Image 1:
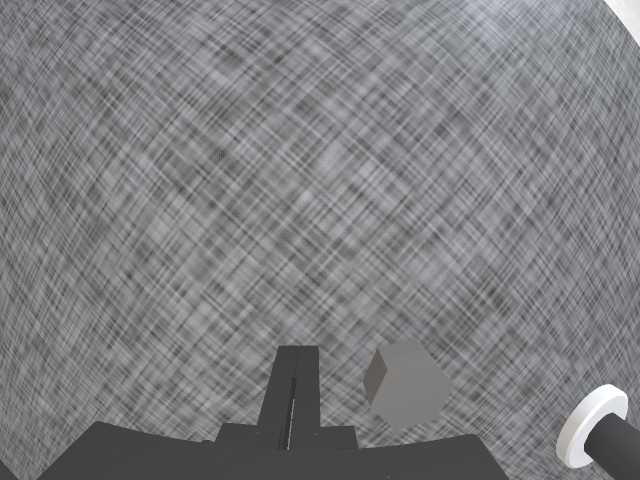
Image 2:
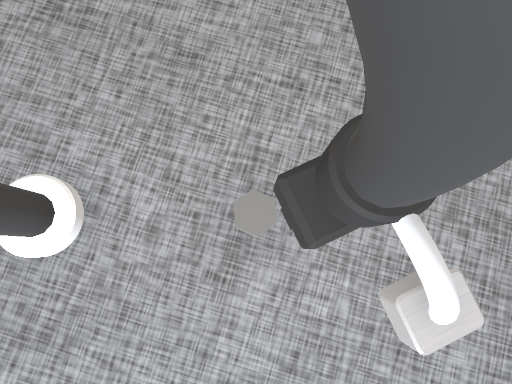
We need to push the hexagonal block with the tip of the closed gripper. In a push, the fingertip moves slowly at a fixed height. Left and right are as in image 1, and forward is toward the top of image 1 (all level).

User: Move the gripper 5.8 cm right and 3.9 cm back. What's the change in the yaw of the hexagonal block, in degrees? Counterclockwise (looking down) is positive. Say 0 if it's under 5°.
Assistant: 48
